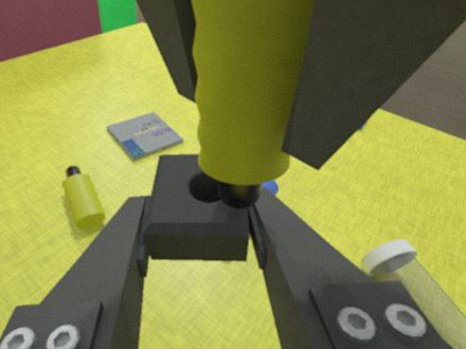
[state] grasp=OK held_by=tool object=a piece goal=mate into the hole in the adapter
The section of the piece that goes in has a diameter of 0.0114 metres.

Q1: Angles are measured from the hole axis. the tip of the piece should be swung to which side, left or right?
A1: right
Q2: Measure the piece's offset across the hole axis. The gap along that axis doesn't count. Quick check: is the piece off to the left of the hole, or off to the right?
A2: It's off to the right.
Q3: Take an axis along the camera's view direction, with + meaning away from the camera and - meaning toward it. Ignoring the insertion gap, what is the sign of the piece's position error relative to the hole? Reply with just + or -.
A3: -
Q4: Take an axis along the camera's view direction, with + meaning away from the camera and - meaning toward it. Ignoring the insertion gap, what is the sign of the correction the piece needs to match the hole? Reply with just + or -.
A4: +
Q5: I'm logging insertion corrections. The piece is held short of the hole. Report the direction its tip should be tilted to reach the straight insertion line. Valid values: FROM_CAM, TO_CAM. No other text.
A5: TO_CAM
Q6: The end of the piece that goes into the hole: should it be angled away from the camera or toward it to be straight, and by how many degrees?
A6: Toward the camera, 8°
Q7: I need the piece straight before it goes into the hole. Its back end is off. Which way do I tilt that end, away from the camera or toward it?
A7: Away from the camera.
